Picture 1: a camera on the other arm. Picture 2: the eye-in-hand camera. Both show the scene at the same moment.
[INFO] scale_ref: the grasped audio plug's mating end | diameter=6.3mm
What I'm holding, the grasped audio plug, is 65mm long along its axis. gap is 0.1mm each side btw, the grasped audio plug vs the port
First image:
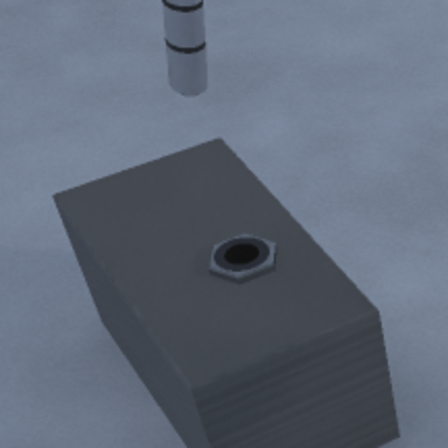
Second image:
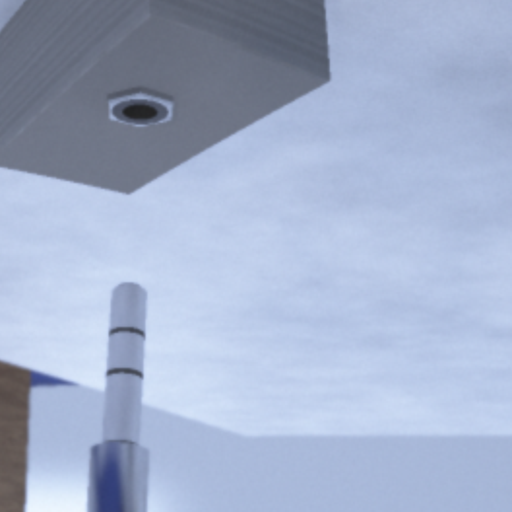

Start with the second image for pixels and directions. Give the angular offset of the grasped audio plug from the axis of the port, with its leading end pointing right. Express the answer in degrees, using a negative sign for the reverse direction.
2
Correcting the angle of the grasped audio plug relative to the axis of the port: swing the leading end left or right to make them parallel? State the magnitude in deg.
2° left
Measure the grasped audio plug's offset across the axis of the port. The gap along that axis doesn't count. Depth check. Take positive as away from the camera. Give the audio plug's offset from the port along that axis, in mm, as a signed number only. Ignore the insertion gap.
+3.1
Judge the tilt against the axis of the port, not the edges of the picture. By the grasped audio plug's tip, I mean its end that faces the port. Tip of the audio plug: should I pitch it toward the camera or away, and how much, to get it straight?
Toward, 12°
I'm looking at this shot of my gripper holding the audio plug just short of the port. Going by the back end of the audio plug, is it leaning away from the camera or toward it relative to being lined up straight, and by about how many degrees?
Toward the camera, 12°
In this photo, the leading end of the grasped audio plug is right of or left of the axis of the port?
Left
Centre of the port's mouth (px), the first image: (241, 254)
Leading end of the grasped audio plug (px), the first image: (189, 88)
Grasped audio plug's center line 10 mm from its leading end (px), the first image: (185, 36)
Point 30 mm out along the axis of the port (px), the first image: (204, 113)
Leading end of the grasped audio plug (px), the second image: (129, 287)
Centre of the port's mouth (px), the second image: (140, 112)
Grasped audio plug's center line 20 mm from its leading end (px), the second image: (123, 393)
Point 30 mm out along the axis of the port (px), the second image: (136, 264)
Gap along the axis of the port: 33.4 mm
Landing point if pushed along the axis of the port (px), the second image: (134, 119)
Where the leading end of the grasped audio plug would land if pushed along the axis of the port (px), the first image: (231, 246)
